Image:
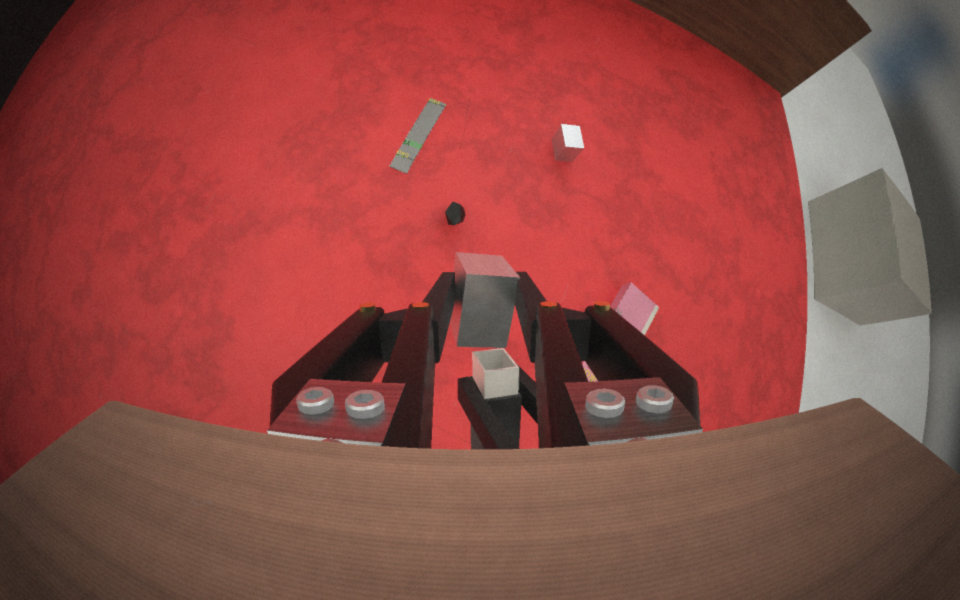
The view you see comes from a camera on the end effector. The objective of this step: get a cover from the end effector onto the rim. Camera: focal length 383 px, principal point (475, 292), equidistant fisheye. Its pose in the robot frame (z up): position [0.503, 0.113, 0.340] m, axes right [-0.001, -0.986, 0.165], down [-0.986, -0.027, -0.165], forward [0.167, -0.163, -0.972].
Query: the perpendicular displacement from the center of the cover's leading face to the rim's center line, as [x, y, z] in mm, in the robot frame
[0.4, -8.4, 0.8]
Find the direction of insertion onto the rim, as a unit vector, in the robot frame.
[-0.91, -0.08, -0.41]
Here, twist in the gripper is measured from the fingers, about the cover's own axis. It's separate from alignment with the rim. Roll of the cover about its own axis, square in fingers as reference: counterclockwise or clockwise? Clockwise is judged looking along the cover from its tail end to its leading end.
counterclockwise
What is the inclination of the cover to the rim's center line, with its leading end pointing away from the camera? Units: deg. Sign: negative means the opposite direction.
6.5
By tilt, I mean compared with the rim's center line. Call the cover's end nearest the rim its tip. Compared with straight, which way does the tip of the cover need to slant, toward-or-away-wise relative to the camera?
Toward the camera
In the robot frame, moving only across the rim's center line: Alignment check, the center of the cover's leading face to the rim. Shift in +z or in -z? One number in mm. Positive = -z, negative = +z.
-0.8
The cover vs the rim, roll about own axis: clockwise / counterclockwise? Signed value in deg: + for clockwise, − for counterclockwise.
2.2
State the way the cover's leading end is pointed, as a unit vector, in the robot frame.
[-0.85, 0.05, -0.53]
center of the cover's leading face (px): (475, 331)
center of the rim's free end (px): (494, 359)
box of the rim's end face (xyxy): [472, 348, 519, 372]
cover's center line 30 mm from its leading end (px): (485, 266)
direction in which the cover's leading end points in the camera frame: [-0.14, 0.92, 0.37]
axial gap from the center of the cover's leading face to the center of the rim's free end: 13.7 mm
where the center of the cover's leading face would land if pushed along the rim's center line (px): (475, 360)
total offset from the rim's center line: 8.5 mm
